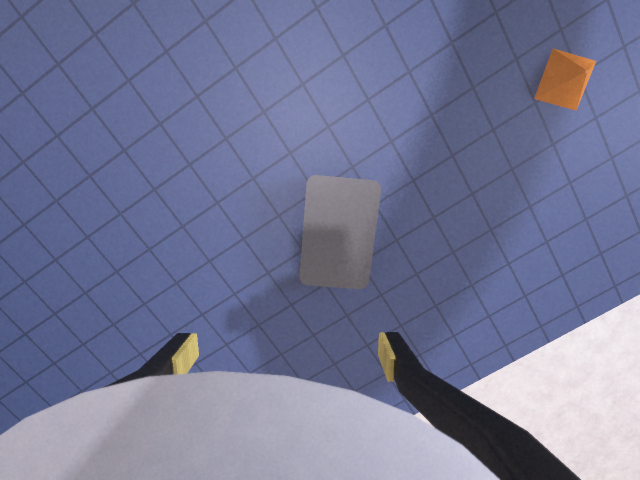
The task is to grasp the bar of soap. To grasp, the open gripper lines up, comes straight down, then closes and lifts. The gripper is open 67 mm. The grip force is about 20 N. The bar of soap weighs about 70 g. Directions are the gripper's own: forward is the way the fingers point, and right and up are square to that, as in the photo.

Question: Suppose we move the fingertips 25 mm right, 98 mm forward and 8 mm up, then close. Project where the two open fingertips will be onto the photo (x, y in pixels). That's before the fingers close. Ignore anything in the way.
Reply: (289, 254) and (382, 254)

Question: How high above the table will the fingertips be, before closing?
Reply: 19 mm

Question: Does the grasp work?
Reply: Yes.
